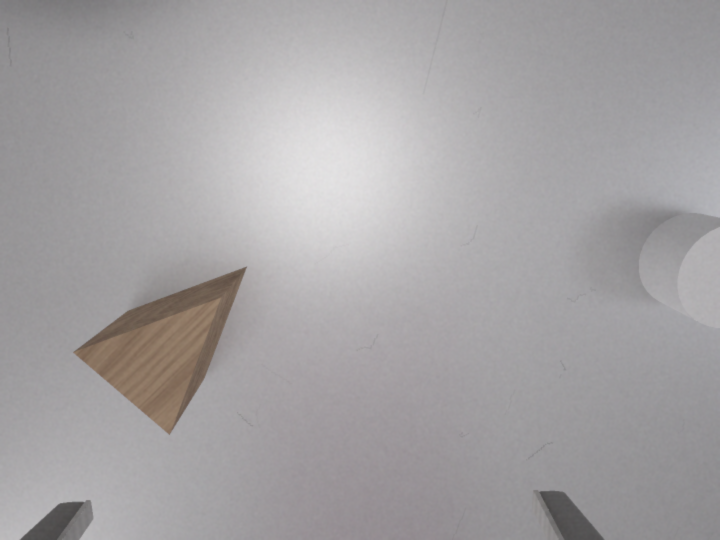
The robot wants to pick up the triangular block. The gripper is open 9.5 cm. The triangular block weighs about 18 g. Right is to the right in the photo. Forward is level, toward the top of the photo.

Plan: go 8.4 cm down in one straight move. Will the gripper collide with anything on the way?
Yes
